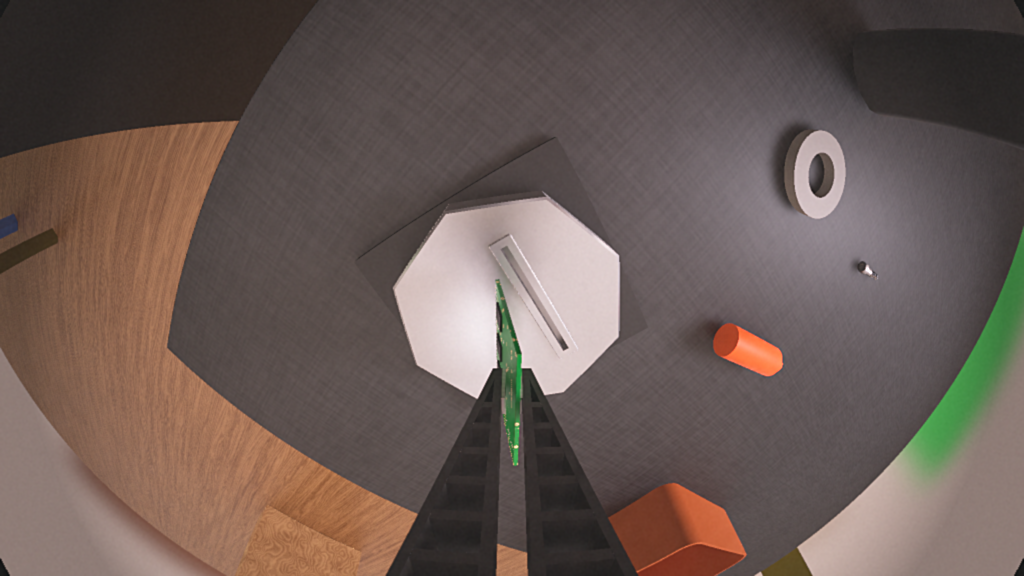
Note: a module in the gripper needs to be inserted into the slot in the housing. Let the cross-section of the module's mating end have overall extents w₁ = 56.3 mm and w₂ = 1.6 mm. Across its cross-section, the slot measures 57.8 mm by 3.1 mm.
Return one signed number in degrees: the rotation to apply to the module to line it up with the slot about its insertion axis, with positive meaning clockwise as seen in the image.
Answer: -30

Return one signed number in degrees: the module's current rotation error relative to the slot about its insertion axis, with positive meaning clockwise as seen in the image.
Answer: 30

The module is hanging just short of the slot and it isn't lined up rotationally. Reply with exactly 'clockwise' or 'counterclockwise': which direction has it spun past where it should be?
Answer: clockwise

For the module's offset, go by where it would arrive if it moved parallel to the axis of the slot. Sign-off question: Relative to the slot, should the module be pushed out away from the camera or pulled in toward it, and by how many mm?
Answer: In toward the camera, 11 mm

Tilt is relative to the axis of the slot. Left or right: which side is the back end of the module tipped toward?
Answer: Right

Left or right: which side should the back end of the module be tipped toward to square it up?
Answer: Left

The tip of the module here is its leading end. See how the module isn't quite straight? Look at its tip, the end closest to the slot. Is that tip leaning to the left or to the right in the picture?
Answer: Left

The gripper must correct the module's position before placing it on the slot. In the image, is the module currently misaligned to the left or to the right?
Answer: To the left

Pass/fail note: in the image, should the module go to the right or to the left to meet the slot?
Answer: To the right

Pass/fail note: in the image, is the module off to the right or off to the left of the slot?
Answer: Off to the left

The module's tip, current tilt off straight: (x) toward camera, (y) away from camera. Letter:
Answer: x

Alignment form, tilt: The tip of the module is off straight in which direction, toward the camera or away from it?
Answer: The tip is off straight by 6° toward the camera.

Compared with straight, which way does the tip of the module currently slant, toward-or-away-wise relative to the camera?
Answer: Toward the camera
